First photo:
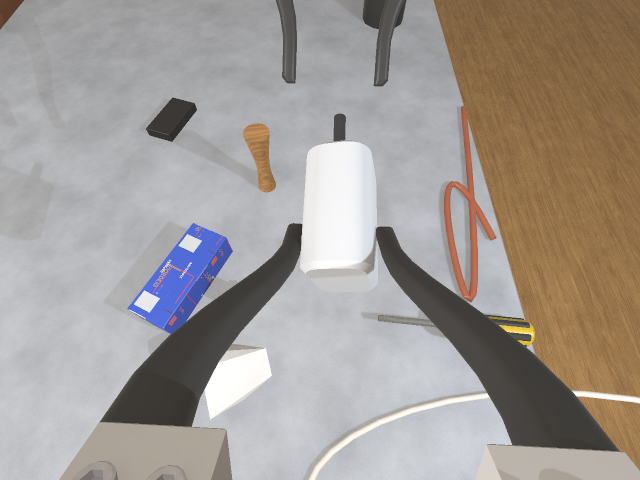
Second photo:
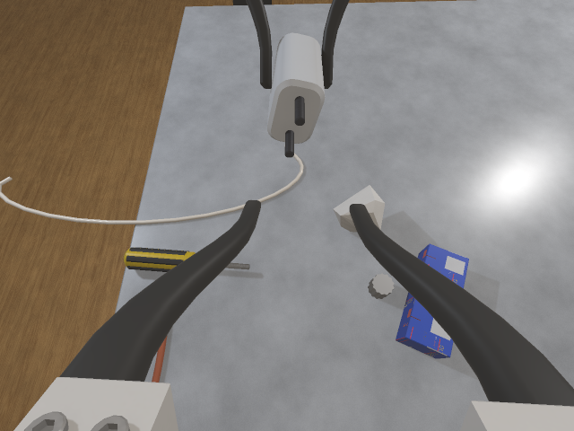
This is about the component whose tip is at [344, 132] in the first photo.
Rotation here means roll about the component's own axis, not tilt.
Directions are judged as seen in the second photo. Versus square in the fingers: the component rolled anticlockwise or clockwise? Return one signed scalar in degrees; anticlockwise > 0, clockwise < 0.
-13
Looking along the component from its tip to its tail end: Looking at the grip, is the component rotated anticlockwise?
no
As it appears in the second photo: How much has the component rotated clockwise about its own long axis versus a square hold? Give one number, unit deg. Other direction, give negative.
13
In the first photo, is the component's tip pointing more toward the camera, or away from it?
away
